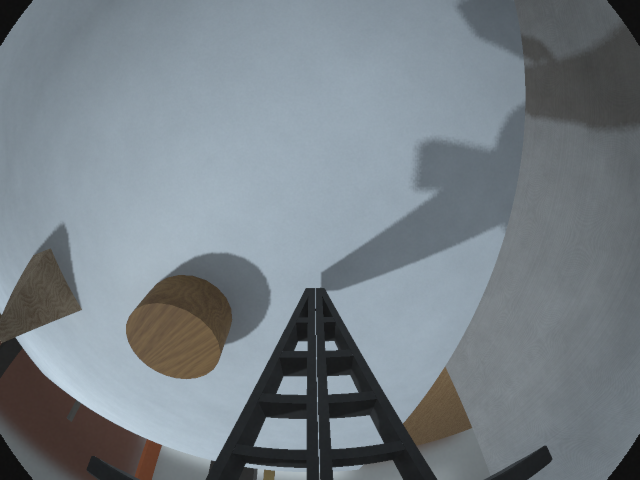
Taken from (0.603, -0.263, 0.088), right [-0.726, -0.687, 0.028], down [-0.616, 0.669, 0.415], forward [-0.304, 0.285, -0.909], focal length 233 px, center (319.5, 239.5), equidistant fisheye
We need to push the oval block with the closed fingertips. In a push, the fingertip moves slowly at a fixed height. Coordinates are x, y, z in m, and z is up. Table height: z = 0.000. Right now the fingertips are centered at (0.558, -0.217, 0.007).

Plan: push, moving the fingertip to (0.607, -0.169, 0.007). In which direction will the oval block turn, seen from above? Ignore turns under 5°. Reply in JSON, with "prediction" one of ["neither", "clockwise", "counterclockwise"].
{"prediction": "counterclockwise"}

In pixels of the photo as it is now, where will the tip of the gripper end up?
(178, 293)

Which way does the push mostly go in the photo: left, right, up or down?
left

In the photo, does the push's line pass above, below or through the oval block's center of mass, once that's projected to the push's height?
Above it
